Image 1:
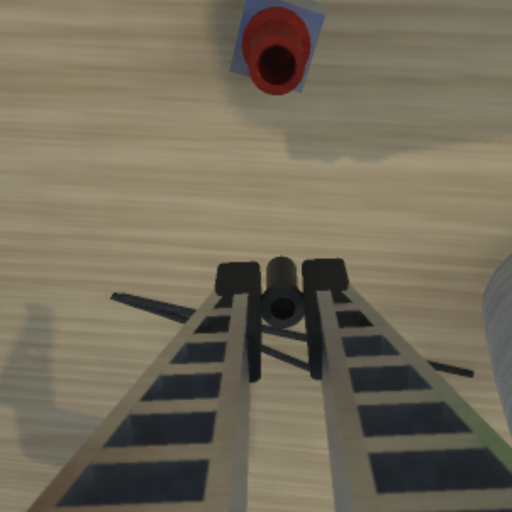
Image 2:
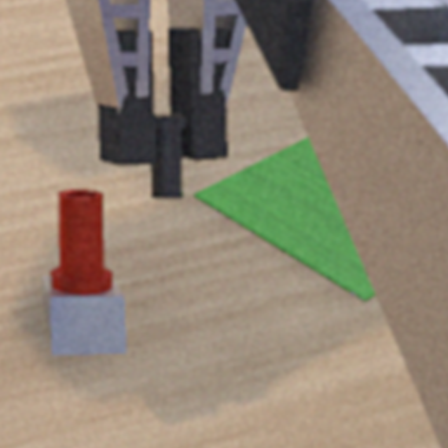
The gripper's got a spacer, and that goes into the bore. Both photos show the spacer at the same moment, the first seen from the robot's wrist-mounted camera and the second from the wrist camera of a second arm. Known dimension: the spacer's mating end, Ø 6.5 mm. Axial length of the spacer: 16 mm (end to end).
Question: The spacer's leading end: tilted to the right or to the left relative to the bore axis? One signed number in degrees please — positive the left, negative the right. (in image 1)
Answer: 1
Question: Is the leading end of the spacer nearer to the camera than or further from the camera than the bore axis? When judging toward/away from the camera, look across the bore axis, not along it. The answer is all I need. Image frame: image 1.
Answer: further
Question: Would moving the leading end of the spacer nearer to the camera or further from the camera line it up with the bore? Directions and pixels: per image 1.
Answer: nearer
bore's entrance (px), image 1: (276, 66)
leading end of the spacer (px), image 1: (281, 270)
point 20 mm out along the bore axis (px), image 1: (276, 94)
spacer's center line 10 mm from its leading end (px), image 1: (282, 292)
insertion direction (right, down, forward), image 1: [-0.02, -0.54, 0.84]
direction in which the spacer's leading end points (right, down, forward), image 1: [-0.02, -0.49, 0.87]
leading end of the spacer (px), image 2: (167, 197)
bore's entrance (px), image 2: (80, 193)
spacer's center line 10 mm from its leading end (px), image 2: (165, 147)
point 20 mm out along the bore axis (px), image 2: (79, 108)
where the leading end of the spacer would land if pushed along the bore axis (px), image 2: (167, 234)
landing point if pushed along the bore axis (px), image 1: (281, 253)
